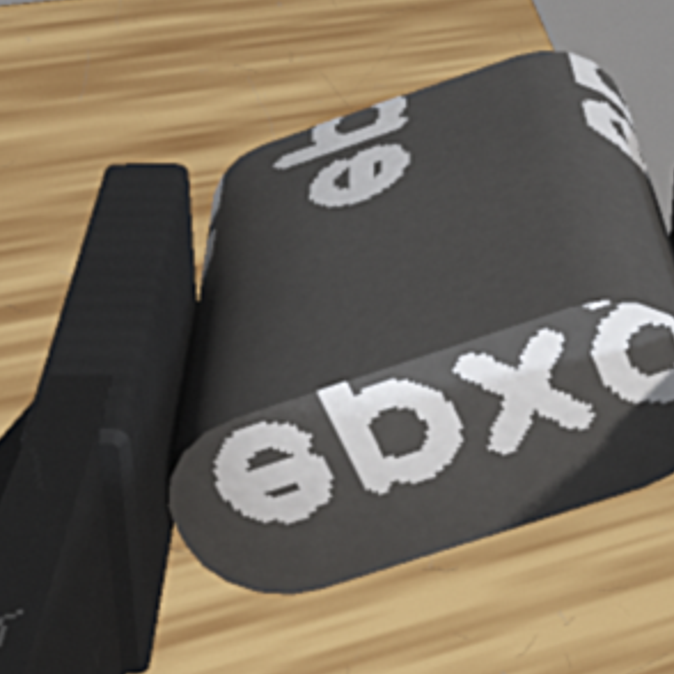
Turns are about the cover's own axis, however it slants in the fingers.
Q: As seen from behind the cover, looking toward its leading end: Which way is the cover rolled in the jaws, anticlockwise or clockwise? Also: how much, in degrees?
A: 21 deg anticlockwise
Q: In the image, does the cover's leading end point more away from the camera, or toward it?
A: Away
